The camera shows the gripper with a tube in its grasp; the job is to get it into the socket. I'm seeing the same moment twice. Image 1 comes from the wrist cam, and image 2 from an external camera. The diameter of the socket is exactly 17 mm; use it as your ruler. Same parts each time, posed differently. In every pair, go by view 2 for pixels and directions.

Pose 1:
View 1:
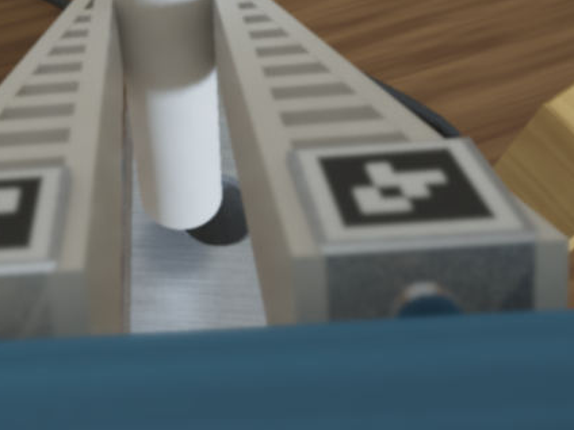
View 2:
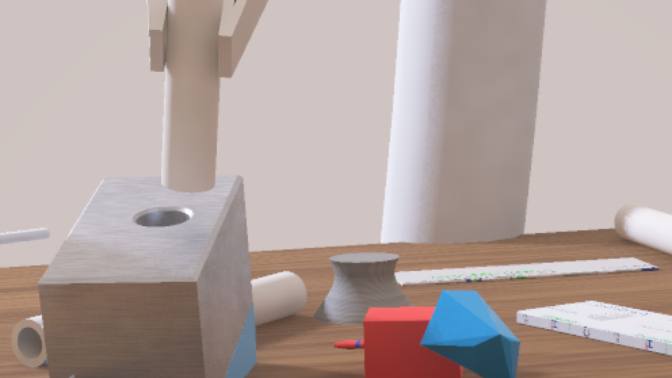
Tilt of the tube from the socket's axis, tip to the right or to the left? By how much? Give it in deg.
Left, 7°
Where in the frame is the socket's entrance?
(162, 216)
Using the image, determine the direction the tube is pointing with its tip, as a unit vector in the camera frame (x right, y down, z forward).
[-0.08, 0.91, 0.41]

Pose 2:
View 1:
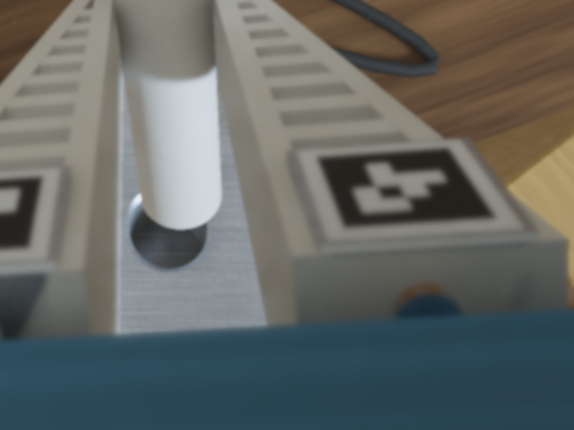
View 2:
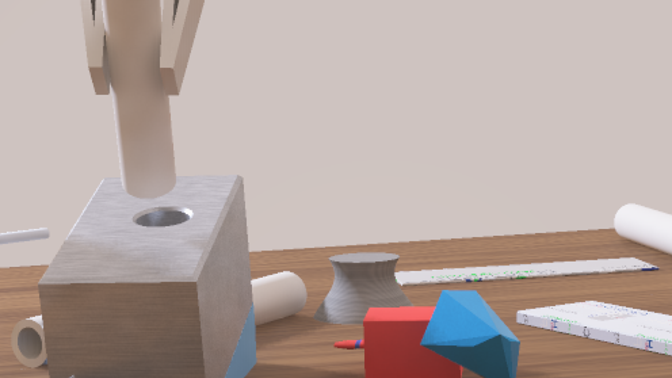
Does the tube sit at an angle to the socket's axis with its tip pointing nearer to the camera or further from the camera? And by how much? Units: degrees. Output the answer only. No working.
Further, 20°
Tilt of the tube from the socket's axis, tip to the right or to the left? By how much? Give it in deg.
0°
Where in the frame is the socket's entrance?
(162, 216)
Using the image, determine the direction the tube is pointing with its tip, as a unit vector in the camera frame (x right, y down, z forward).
[0.01, 0.72, 0.69]

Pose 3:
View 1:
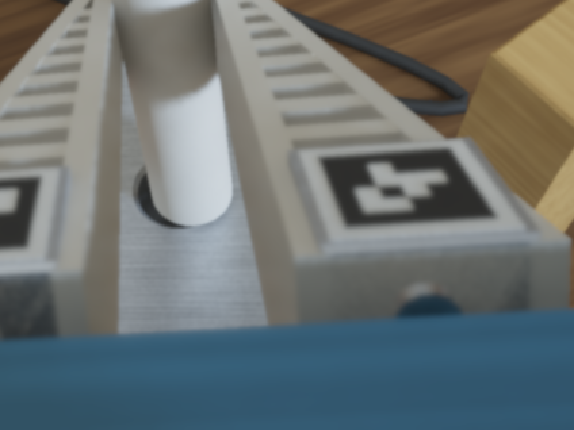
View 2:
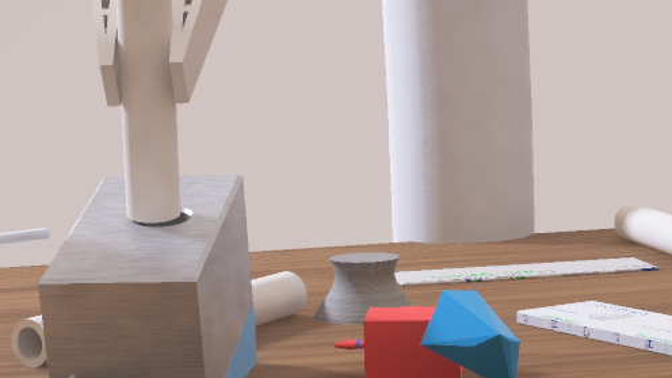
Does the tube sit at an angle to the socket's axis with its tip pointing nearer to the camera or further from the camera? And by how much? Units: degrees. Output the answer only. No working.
Nearer, 1°
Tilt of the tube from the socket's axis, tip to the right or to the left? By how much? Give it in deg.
Left, 3°
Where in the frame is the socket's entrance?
(162, 216)
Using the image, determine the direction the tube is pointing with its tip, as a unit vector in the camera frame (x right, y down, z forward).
[0.00, 0.92, 0.40]
